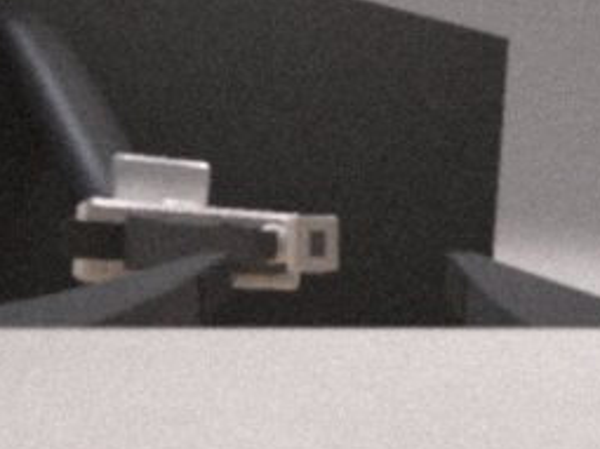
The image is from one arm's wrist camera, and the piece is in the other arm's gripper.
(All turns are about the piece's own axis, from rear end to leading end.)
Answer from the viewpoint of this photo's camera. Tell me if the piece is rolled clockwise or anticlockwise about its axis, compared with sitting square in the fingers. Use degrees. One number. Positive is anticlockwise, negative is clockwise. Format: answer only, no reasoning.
+4
